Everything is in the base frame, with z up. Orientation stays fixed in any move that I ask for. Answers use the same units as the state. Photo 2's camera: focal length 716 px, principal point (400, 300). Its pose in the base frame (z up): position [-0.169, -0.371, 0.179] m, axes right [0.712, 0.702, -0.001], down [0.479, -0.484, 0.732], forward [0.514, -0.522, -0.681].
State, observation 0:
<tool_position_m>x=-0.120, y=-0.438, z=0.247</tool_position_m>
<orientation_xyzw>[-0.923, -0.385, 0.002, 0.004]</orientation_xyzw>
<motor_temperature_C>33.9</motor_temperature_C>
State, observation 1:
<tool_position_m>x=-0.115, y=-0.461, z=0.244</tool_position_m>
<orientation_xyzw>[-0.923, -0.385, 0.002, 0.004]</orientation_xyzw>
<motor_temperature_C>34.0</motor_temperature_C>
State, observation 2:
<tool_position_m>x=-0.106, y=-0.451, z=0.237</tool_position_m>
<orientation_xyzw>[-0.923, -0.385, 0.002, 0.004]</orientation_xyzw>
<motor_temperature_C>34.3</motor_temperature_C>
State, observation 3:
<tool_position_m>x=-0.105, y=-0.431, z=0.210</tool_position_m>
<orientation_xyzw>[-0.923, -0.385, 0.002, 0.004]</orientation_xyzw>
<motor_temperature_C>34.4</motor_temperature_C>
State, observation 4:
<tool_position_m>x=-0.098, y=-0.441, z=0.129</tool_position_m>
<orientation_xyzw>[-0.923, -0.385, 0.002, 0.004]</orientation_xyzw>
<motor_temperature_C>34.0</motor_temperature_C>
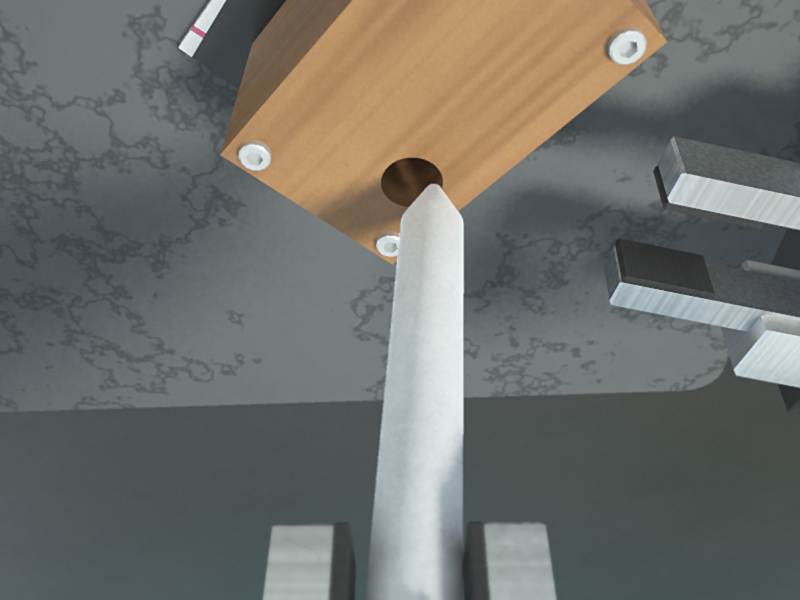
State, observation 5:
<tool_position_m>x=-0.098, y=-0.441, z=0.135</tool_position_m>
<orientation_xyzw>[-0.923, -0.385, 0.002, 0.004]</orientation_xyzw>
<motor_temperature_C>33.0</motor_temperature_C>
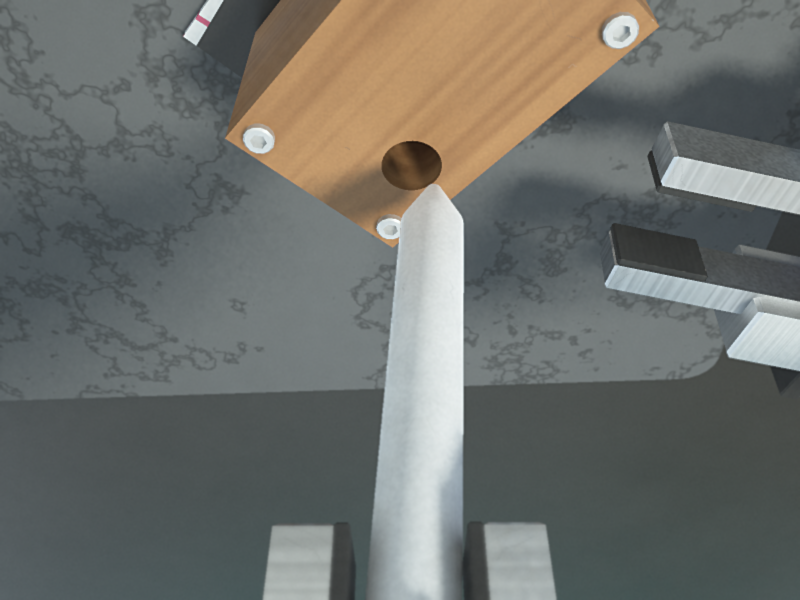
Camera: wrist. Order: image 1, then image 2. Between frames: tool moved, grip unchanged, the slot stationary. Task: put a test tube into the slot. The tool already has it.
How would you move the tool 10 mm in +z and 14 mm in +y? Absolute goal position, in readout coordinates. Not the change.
x=-0.098, y=-0.427, z=0.145

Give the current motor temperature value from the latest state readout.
33.0 C

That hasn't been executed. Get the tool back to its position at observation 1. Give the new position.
x=-0.115, y=-0.461, z=0.244
